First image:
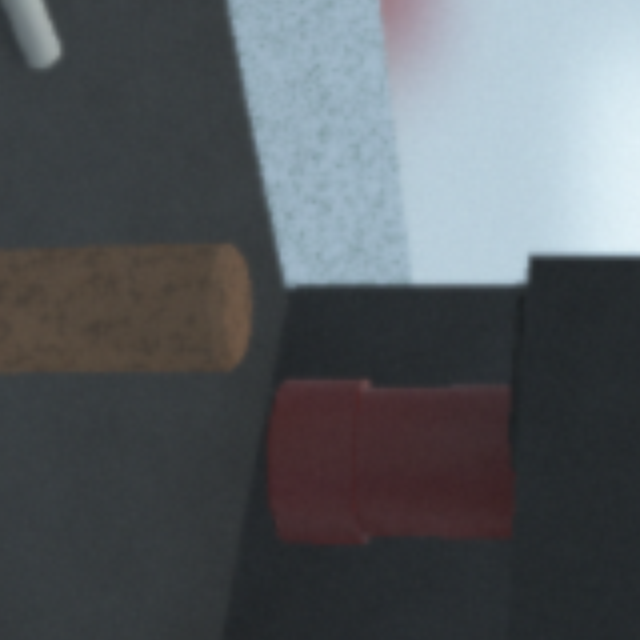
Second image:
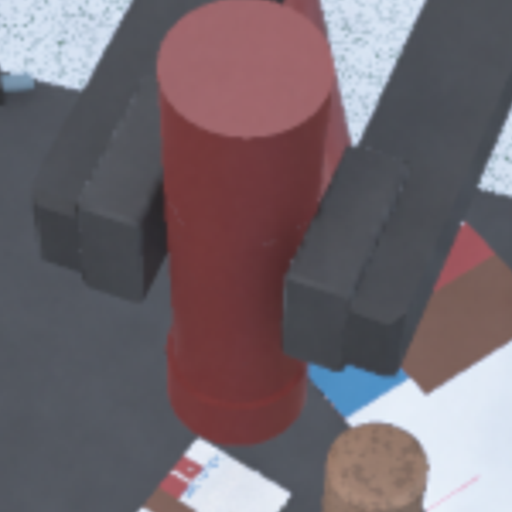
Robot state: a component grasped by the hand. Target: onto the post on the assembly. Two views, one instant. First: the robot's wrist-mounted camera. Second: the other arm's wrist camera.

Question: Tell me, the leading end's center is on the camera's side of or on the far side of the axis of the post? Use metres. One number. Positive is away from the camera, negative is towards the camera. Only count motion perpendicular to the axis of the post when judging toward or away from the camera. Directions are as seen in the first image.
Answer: 0.0122

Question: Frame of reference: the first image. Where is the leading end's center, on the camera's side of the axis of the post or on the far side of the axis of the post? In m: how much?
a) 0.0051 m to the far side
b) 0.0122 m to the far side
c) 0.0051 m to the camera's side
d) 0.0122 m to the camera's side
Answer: b

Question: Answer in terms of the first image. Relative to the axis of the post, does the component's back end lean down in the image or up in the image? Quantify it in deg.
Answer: 0 degrees
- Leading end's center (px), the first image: (285, 461)
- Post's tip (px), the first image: (238, 306)
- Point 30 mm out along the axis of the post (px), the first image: (527, 304)
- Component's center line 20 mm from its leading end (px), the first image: (462, 462)
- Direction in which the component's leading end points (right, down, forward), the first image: [-1.00, 0.00, 0.00]
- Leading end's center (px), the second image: (237, 386)
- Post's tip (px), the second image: (378, 461)
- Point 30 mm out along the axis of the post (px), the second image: (397, 332)
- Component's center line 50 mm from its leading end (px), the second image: (243, 142)
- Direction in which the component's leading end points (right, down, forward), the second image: [-0.03, 0.44, 0.90]
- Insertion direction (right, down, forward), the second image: [-0.03, 0.44, 0.90]
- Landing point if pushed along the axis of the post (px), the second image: (237, 396)
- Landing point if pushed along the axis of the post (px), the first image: (265, 461)

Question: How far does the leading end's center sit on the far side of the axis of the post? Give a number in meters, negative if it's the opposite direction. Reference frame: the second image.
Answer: 0.0081

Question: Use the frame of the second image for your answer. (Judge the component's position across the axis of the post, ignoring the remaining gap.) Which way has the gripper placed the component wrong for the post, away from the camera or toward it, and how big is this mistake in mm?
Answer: Away from the camera, 8.1 mm.

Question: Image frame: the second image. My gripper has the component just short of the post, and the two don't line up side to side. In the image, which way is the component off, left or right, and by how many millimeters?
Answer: Left, 19.0 mm

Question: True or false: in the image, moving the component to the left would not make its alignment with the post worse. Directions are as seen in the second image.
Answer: False
